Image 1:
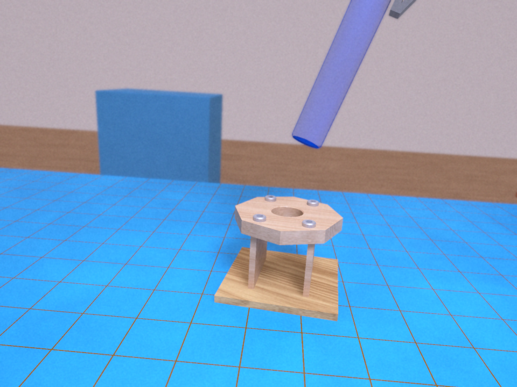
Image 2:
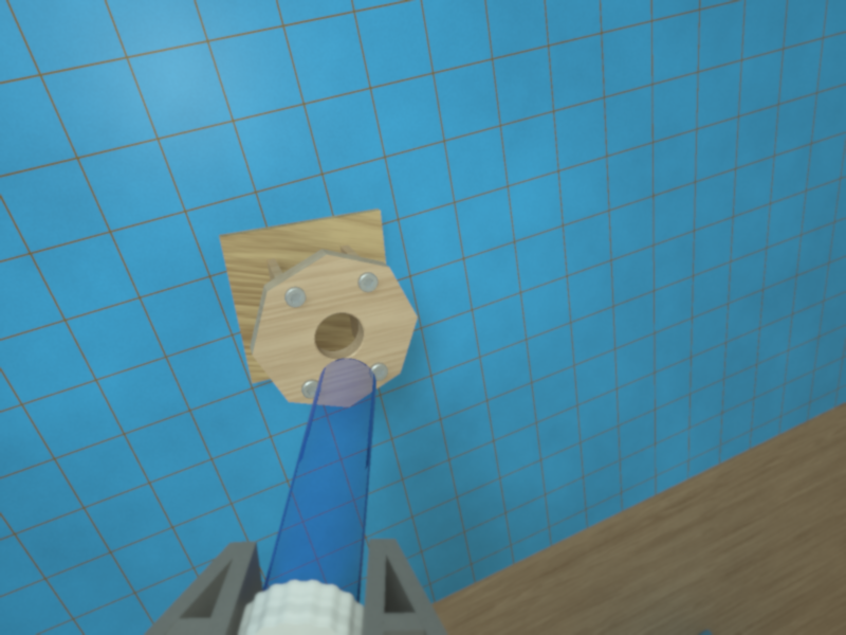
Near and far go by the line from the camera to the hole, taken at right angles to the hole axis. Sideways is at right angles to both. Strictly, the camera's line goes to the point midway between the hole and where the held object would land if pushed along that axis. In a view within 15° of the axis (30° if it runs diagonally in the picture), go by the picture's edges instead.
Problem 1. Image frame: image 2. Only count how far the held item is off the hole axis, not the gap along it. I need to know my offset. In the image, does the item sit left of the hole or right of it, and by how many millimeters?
Left of it, 4.8 mm
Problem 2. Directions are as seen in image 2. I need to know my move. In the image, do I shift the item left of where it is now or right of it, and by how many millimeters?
Right of it, 4.8 mm
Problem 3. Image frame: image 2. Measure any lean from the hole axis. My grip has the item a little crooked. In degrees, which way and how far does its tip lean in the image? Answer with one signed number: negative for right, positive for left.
-18°
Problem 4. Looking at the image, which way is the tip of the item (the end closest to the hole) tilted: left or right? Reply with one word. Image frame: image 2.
right
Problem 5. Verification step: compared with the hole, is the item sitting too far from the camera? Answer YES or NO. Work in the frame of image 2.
NO
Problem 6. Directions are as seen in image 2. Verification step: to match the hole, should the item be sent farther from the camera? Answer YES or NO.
YES
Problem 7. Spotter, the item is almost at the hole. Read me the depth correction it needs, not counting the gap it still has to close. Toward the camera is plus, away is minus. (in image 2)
-6.4 mm
